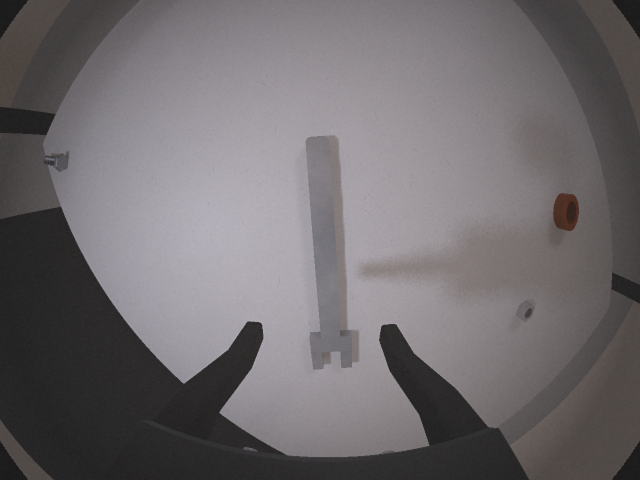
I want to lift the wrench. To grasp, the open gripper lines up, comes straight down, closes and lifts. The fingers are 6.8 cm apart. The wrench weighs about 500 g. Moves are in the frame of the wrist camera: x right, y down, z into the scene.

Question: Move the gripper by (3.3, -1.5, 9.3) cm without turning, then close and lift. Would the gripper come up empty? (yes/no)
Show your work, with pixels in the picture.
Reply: Open fingertips: (320, 280) and (390, 280)
Their height above the table: 0.6 cm
Way in: a finger hits the wrench at (315, 276).
Answer: yes
